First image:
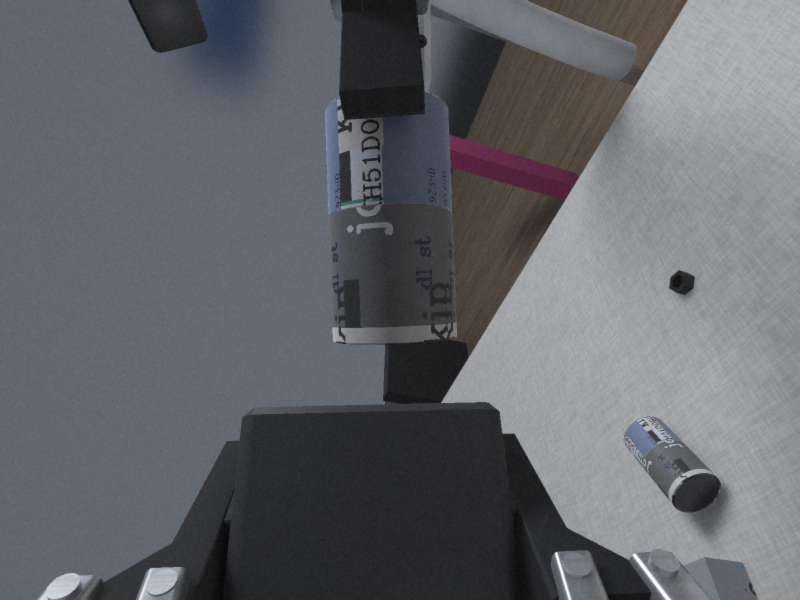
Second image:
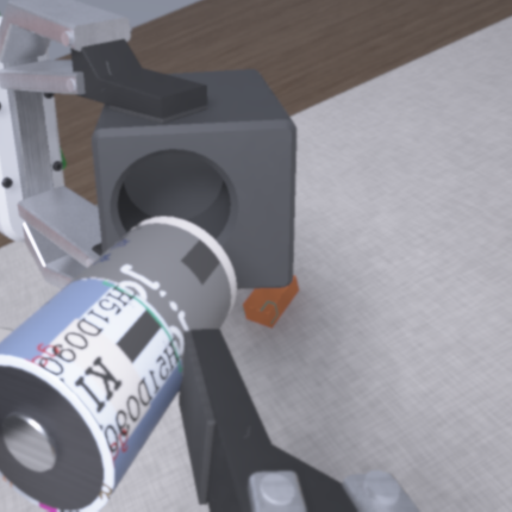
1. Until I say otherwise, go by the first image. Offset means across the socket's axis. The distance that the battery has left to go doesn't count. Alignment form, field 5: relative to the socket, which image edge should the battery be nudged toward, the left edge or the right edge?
Left edge
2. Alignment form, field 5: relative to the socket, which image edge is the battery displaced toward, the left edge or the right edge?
Right edge
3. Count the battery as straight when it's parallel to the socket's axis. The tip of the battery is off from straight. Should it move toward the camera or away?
toward
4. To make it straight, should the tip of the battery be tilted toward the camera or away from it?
The tip should be tilted 25° toward the camera.
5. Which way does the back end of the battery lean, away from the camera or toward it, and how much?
Toward the camera, 25 degrees.
